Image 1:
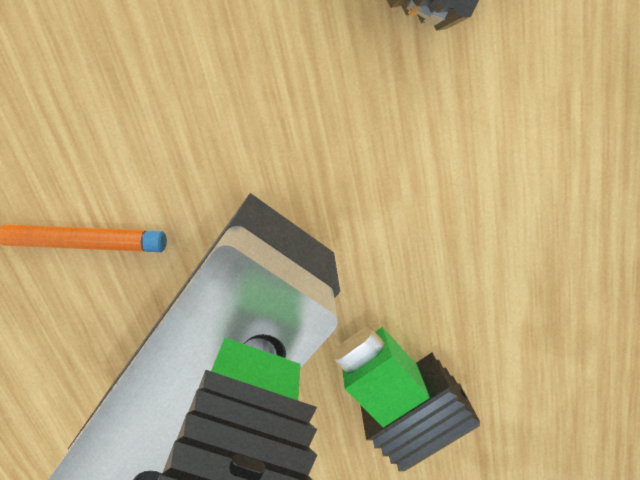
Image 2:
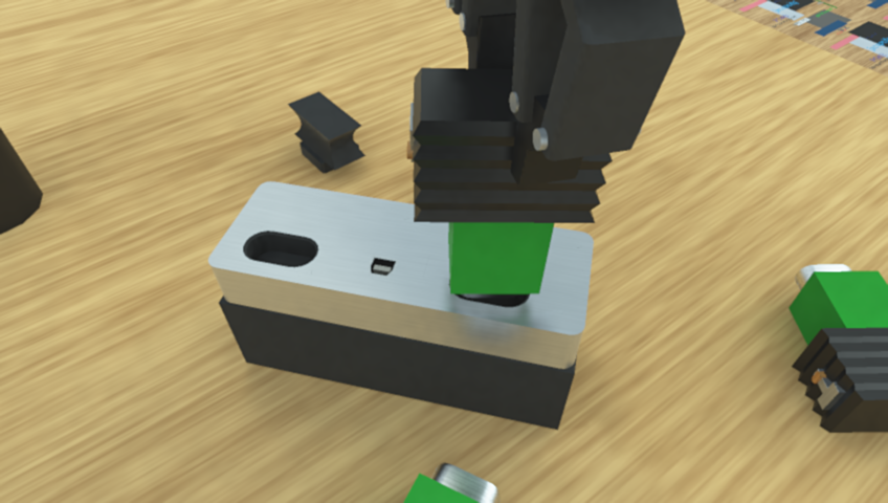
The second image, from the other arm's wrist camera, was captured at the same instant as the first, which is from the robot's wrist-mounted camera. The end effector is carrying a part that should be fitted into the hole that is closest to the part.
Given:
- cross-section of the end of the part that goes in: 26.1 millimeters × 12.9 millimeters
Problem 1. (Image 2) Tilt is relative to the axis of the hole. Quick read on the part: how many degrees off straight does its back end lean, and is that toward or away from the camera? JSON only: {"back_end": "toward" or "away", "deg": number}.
{"back_end": "away", "deg": 2}
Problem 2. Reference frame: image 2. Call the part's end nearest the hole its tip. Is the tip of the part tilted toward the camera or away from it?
toward
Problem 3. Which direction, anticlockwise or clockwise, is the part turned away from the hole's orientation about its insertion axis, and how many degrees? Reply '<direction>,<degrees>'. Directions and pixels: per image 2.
anticlockwise,15
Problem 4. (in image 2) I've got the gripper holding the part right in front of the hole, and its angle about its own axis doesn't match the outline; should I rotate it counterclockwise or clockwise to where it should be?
Rotate it 15° clockwise.
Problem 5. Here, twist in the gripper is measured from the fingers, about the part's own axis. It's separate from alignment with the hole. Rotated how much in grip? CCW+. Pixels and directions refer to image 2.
-14°
